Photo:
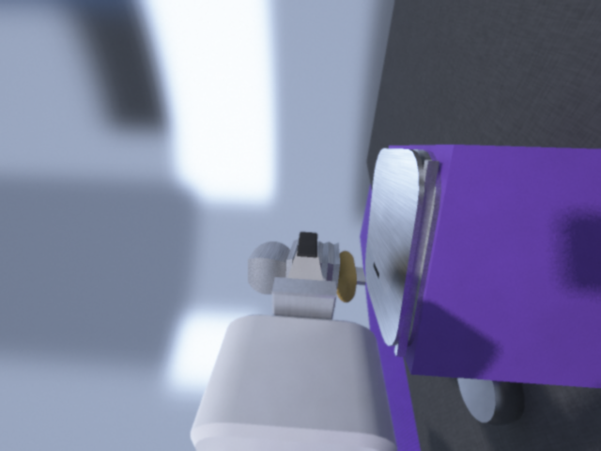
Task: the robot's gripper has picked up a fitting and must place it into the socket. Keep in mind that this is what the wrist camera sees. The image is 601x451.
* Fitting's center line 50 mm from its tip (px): (278, 267)
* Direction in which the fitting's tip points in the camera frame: [0.99, 0.09, -0.07]
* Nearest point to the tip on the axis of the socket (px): (364, 269)
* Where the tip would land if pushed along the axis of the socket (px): (376, 276)
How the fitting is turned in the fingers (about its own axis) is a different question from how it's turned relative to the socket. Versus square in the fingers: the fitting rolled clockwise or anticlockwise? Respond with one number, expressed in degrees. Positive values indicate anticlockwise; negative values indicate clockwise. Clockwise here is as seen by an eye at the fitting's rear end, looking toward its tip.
14
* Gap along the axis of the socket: 7 mm
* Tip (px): (364, 276)
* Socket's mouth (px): (376, 269)
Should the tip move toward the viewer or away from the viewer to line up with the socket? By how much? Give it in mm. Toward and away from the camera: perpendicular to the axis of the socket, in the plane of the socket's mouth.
Hard to tell from this view: somewhere between 3 mm toward and 9 mm away. I'd look again from closer, or from another side.
